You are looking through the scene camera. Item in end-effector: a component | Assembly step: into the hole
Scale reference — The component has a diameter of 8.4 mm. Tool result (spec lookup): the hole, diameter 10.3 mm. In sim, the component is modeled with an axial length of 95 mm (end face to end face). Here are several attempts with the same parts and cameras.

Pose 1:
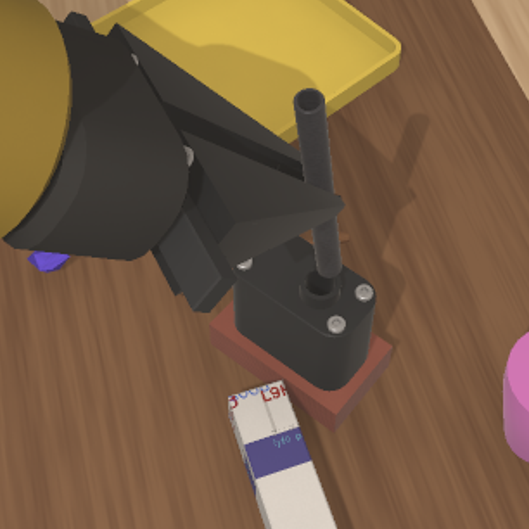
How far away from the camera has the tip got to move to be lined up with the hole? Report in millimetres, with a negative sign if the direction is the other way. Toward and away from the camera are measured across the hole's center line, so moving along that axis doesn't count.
-3
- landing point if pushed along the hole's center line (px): (328, 275)

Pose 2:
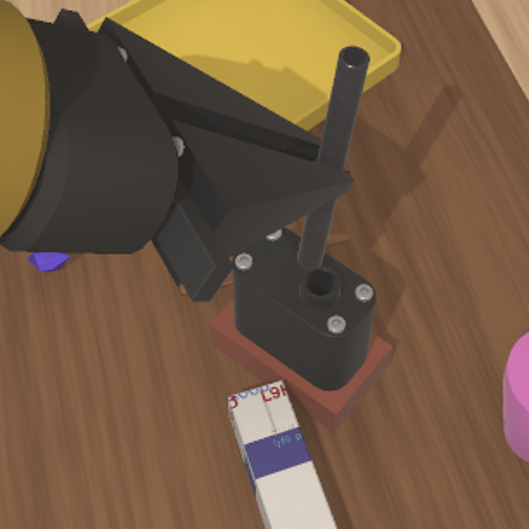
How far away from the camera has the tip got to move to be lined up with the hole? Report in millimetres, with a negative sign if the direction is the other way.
-1
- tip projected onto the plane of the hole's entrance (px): (308, 279)
